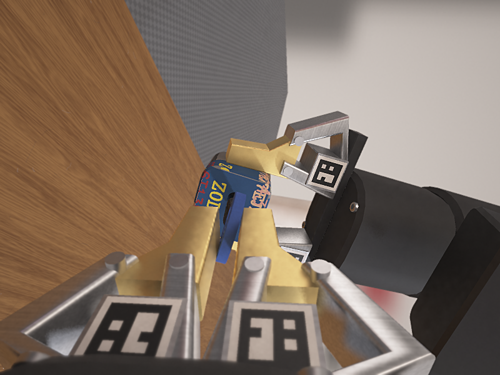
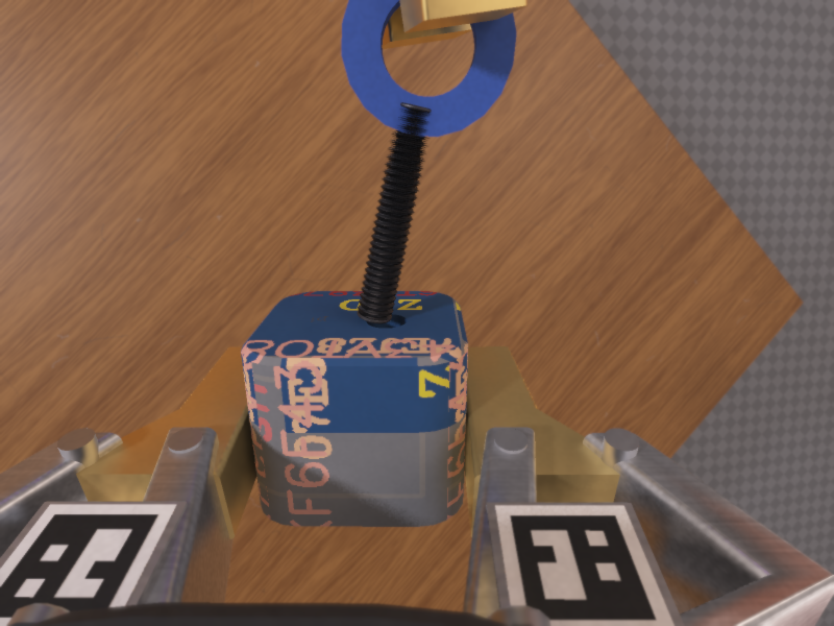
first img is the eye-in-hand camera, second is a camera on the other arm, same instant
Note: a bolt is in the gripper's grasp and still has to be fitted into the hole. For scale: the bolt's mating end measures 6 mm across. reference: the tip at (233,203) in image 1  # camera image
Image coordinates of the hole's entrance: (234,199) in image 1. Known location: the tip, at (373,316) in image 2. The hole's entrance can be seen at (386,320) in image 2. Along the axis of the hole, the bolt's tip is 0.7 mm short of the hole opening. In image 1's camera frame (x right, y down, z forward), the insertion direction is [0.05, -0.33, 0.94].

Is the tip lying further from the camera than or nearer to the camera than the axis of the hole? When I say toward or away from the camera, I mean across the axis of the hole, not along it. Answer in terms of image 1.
further

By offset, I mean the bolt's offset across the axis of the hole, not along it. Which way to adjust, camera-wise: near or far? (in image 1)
Near.

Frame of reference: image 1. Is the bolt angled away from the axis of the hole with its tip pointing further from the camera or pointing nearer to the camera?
further

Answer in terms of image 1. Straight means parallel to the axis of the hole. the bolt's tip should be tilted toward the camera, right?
yes

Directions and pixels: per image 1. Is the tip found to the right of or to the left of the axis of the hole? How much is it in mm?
0.0 mm

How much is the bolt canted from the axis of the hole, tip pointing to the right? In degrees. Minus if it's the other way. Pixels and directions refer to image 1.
-1
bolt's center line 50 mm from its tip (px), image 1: (229,234)
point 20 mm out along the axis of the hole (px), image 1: (229,217)
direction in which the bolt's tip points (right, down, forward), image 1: [-0.03, -0.13, 0.99]
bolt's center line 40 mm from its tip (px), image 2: (426,56)
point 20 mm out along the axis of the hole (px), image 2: (383,199)
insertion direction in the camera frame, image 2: [0.01, 0.94, 0.34]
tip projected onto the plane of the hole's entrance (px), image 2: (374,321)
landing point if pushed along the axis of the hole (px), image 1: (233,203)

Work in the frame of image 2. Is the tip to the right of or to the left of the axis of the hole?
left
